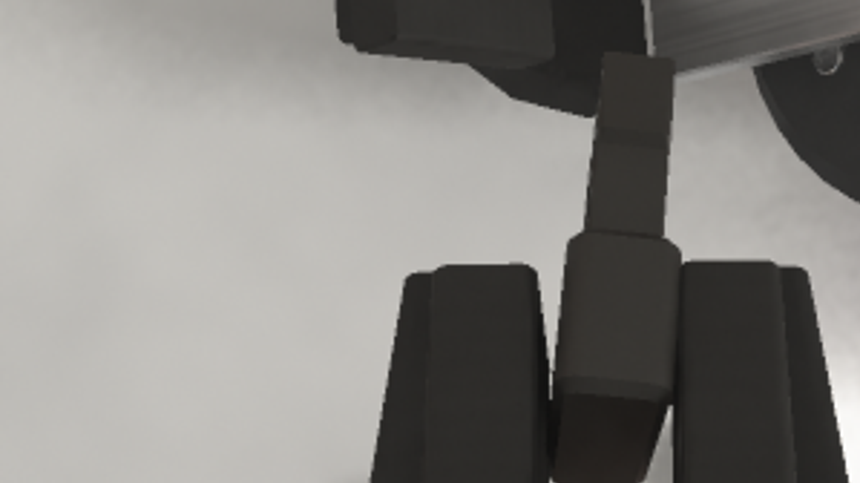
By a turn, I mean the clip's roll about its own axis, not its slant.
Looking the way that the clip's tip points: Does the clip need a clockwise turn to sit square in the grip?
no
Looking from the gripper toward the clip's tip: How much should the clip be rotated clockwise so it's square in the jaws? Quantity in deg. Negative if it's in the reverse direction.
-5
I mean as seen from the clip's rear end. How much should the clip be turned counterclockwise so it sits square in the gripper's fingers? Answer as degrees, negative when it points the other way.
+5
